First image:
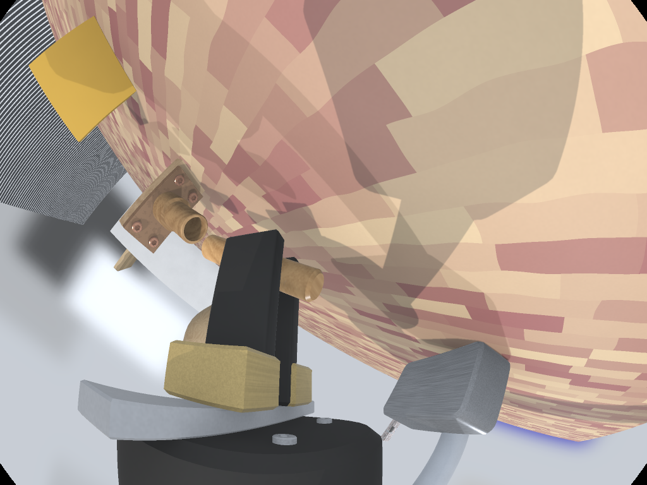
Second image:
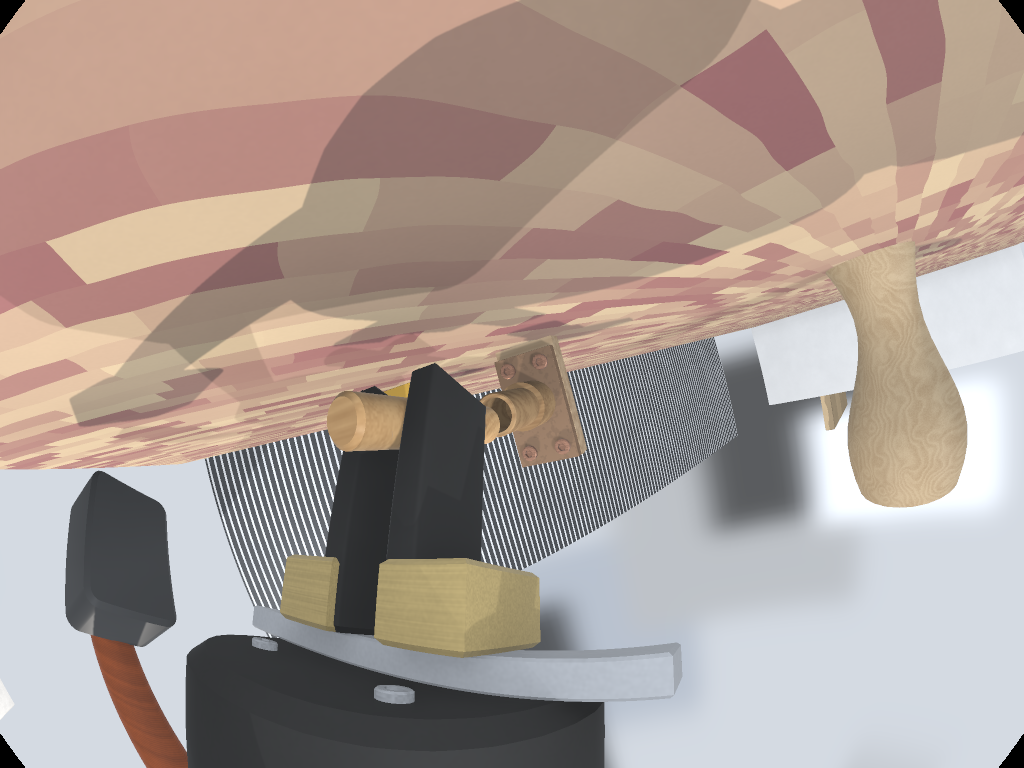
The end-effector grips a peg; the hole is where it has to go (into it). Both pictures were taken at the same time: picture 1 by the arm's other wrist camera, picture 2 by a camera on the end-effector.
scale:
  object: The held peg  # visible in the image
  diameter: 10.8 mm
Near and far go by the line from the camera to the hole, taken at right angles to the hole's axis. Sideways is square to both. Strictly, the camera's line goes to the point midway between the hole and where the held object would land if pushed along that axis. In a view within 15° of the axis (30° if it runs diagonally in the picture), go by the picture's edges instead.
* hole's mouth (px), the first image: (195, 229)
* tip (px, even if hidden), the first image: (210, 246)
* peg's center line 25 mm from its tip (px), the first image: (252, 263)
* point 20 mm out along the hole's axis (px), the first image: (217, 246)
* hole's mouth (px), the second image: (495, 415)
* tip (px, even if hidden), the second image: (484, 425)
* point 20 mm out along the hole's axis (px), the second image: (464, 424)
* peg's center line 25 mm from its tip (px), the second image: (431, 423)
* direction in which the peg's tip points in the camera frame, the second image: [0.43, 0.10, 0.90]
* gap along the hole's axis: 13.5 mm
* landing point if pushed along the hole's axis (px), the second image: (503, 418)
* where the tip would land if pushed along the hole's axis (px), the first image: (195, 235)

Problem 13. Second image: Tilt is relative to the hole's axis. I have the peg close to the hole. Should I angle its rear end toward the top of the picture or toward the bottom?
Bottom

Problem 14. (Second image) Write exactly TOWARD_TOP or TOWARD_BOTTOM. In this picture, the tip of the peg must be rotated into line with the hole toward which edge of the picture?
TOWARD_TOP

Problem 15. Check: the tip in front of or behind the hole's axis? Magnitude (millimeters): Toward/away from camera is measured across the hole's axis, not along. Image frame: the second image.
2.6 mm in front
